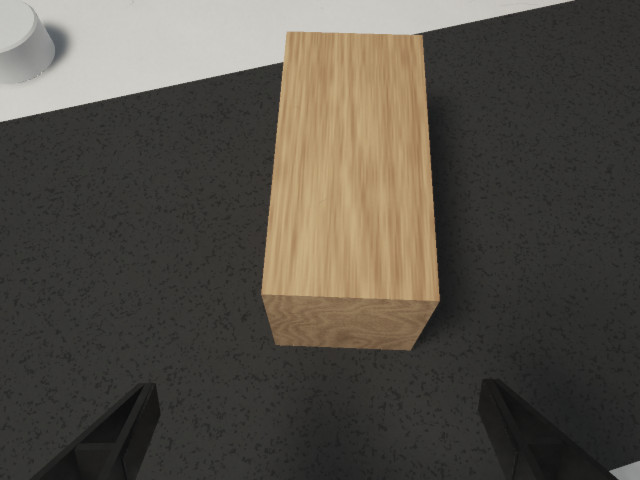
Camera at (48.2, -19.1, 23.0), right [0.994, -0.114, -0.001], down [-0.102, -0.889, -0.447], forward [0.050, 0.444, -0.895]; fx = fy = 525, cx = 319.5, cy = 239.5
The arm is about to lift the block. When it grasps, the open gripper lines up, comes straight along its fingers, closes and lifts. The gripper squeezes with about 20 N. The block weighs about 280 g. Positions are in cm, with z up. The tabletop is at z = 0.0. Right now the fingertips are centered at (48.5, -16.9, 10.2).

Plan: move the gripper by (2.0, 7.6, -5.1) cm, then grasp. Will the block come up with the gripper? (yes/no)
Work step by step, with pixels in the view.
Open fingertips: (250, 216) and (445, 214)
Their height above the table: 5.1 cm
Way in: clear.
The fingers overlap it by 2.5 cm from their tips.
Width at the pads: 6.0 cm
Once gripped, the pads press on it head-on.
Weight: about 280 g
Center of mass: (348, 191)
The pads can hold that.
Answer: yes

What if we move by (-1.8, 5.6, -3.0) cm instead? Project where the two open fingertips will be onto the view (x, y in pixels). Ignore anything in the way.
(131, 249) and (360, 246)

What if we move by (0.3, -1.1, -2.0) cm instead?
(191, 452) and (481, 449)

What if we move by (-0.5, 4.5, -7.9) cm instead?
(203, 321) and (388, 319)

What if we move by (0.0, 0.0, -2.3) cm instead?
(181, 413) and (457, 409)

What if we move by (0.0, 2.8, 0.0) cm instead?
(160, 288) and (452, 284)

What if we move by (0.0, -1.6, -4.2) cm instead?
(198, 478) and (456, 475)

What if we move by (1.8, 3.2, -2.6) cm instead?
(241, 300) and (486, 297)
